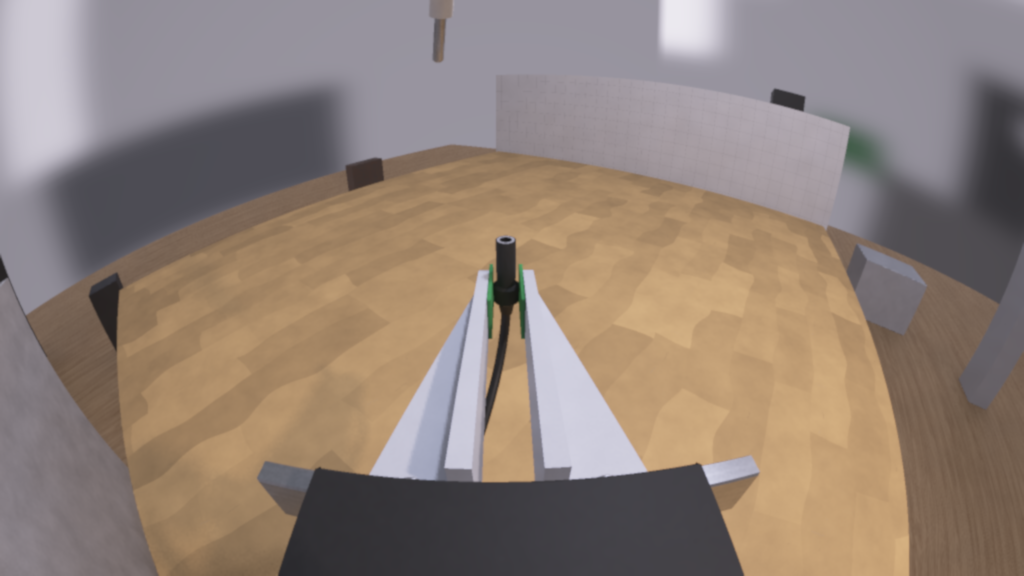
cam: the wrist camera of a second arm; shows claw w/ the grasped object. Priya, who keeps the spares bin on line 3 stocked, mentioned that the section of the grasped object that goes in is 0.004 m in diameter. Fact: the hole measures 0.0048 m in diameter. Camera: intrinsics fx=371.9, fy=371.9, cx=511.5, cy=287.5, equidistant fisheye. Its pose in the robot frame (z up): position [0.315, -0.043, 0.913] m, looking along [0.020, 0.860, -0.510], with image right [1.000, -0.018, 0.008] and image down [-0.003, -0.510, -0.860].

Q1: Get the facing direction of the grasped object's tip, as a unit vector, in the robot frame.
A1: [-0.14, 0.47, -0.87]

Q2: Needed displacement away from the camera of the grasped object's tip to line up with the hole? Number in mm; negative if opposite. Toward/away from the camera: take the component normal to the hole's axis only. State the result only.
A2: -14.0

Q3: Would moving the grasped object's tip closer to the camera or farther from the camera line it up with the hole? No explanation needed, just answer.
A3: Closer
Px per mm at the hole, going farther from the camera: 1.1
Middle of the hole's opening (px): x=505, y=239
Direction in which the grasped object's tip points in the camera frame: [-0.15, 0.51, 0.85]

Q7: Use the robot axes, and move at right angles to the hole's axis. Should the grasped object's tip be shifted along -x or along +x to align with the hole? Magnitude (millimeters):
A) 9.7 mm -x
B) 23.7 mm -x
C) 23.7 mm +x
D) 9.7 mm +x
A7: C

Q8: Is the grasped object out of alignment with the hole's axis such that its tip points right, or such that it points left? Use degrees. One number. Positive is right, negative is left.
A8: -6

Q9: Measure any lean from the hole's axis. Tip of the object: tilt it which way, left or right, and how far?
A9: 6° to the right

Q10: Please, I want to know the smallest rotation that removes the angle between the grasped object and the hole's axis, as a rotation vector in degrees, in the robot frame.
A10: [-27, -9, 0]

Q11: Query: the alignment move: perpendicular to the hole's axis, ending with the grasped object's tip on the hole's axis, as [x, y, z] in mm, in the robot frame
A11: [23.7, -11.9, -0.1]
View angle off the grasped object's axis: 65°

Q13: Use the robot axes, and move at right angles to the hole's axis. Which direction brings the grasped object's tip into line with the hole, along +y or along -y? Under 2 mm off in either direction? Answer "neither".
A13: -y
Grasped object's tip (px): x=438, y=61

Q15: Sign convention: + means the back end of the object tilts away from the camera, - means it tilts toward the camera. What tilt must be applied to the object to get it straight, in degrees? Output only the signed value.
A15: +28
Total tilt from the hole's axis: 28°
